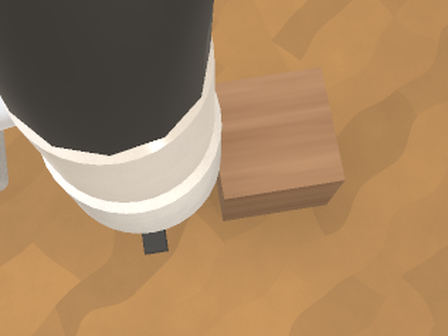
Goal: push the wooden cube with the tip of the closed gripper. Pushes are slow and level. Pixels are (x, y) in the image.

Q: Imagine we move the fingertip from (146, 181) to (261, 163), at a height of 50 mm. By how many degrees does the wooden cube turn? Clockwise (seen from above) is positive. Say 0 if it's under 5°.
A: -11
